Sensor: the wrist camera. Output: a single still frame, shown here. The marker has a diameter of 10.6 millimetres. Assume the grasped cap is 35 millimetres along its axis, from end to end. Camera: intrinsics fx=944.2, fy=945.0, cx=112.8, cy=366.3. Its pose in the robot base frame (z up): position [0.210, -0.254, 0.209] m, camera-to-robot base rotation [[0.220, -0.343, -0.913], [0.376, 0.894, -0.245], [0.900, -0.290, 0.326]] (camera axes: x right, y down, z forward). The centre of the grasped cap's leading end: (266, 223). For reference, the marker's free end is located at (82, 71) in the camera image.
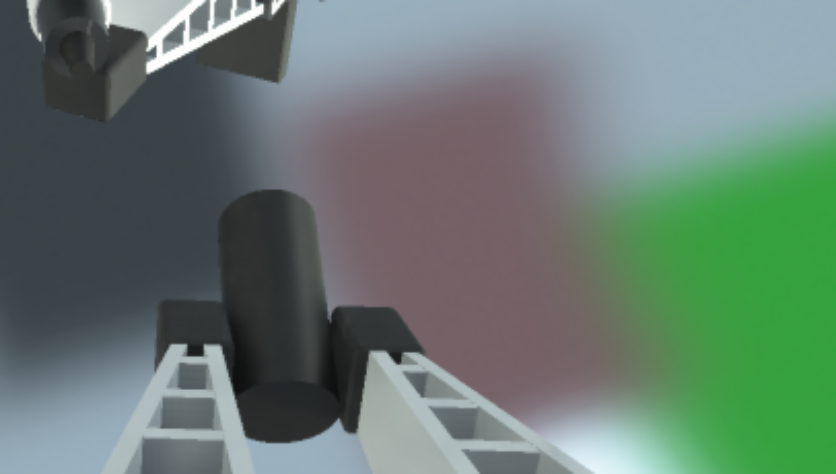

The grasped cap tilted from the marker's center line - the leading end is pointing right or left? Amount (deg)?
Right, 11.0°
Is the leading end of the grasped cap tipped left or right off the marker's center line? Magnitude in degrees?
Right, 11.0°
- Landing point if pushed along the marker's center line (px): (249, 179)
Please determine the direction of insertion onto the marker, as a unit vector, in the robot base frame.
[-0.41, -0.85, 0.32]
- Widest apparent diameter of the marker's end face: 22 px
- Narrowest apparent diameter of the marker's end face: 20 px
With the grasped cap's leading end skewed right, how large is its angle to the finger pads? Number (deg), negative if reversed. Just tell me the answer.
0.0
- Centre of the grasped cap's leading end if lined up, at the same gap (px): (91, 115)
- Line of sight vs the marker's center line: 29.2°
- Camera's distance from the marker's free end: 14.1 cm
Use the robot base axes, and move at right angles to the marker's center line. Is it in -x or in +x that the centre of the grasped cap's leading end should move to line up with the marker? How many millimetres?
+x, 14 mm
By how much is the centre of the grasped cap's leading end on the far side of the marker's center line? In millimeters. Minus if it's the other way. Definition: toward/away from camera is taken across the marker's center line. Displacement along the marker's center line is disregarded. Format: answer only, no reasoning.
28
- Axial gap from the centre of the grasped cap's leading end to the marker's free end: 12 mm
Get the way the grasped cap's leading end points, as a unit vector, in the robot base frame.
[-0.26, -0.85, 0.46]
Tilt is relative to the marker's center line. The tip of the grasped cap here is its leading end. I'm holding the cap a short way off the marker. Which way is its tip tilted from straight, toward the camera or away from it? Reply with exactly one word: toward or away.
toward
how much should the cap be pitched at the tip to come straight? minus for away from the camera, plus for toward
-4.4°
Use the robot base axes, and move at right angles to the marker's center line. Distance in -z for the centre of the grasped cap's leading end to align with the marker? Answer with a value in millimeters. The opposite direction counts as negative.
26
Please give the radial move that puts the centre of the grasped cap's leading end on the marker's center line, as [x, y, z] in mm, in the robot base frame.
[14.0, -16.3, -25.8]
